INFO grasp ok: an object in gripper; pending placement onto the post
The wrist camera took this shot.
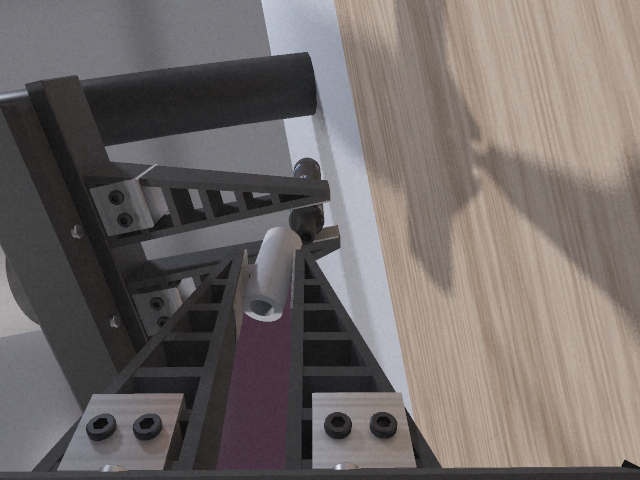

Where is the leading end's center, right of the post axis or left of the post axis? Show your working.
Leading end at [283, 240], post at [306, 237]
Gap along the axis ≈ 2.5 mm
Pushed straight on, it lands at [283, 237]
Its miss has a component of 22.4 px left
Scale that way ≈ 3.13 px/mm
Offset = 22.4 / 3.13 = 7.2 mm
=> Left

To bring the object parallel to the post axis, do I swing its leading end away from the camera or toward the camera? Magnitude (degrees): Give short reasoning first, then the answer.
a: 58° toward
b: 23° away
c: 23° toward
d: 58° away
Leading end at [283, 240]
20 mm back along its center line: [268, 288]
If it were straight, that would be at [280, 266]
The difference has a component of 25.2 px away from the camera
At about 3.19 px/mm, that's 25.2 / 3.19 = 7.9 mm
Its back end leans asin(7.9 / 20) = 23° that way, so its leading end points toward the camera
=> b
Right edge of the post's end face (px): [314, 237]
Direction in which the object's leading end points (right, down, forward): [0.17, -0.69, 0.71]
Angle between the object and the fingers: 17°
